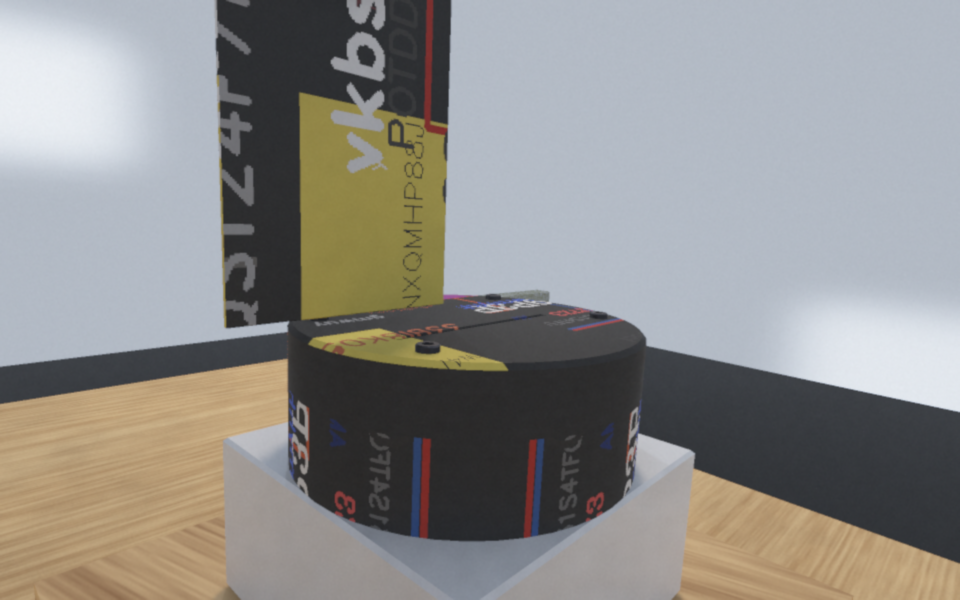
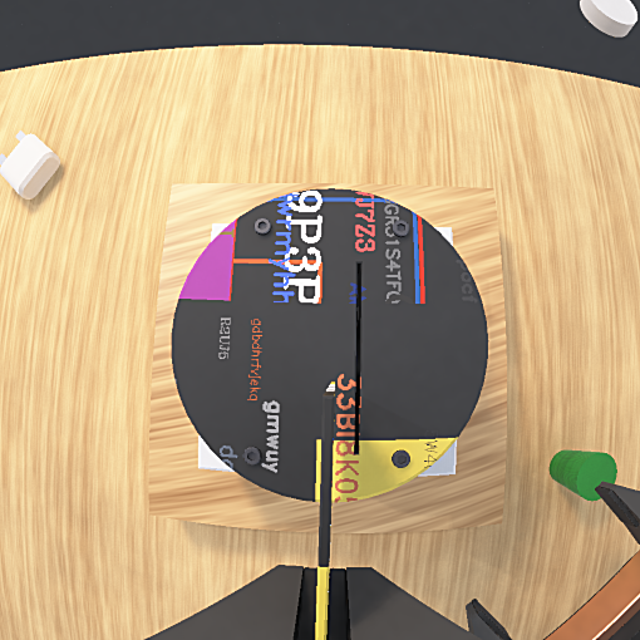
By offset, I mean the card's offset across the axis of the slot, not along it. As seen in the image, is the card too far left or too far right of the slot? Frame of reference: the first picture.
Too far left
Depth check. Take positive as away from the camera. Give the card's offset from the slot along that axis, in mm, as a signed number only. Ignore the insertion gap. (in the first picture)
-17.2
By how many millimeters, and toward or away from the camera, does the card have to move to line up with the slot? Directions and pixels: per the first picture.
17.2 mm away from the camera.
